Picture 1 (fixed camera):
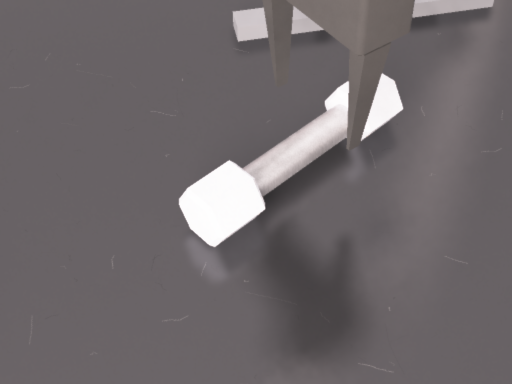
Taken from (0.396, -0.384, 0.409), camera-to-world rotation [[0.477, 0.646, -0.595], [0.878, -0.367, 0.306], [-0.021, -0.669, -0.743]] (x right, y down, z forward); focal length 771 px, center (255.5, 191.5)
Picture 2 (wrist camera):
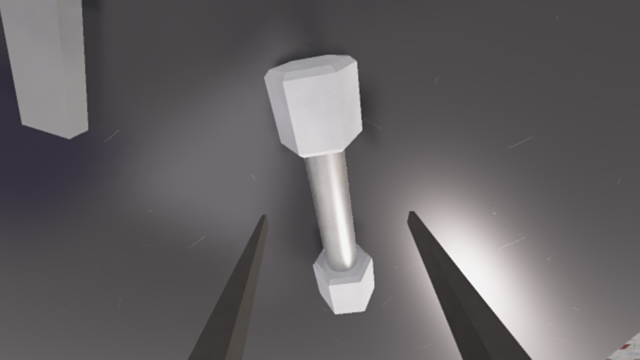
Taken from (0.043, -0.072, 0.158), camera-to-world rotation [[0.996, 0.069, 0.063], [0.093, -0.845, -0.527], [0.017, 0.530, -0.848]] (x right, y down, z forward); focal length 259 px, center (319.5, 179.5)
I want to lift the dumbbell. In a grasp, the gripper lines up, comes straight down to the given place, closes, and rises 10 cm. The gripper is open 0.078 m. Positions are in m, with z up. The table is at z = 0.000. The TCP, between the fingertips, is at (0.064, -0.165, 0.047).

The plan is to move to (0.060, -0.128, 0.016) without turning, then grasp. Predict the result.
It swings in the fingers, since they grip too far from its center of mass.

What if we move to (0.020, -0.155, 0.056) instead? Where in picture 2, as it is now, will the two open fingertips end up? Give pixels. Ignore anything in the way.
(175, 210) and (333, 206)

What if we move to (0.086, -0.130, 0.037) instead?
(313, 157) and (461, 153)

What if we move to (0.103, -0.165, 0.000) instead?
(332, 179) and (440, 176)

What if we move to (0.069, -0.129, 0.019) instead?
(283, 139) and (419, 136)

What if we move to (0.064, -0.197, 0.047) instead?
(268, 259) and (394, 255)

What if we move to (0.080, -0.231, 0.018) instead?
(294, 261) and (393, 258)

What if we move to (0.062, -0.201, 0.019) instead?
(271, 231) and (379, 228)

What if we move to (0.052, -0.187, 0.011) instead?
(258, 208) and (367, 205)
